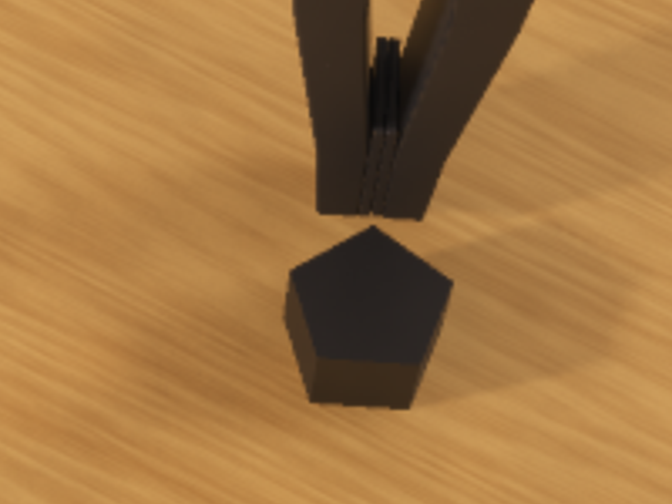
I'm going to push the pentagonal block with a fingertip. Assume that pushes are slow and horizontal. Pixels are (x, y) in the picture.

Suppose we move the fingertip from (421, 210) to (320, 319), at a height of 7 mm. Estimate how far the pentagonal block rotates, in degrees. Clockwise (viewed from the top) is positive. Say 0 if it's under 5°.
-36
